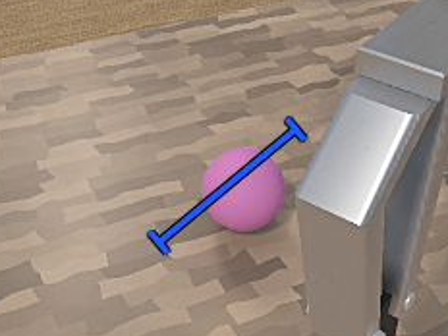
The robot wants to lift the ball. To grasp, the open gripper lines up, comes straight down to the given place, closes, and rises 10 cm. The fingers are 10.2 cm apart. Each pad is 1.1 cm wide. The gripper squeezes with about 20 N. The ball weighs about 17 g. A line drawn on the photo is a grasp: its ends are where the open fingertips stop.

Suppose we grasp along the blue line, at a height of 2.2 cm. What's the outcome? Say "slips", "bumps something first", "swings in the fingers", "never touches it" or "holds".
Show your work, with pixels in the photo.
Open fingertips: [158, 242] and [295, 129]
Way in: clear.
The fingers overlap it by 1.6 cm from their tips.
Width at the pads: 3.6 cm
Once gripped, the pads press on it about 10° from head-on.
Weight: about 17 g
Center of mass: [243, 189], 0.5 cm horizontally from the middle of where it's gripped
The pads can hold that.
Answer: holds
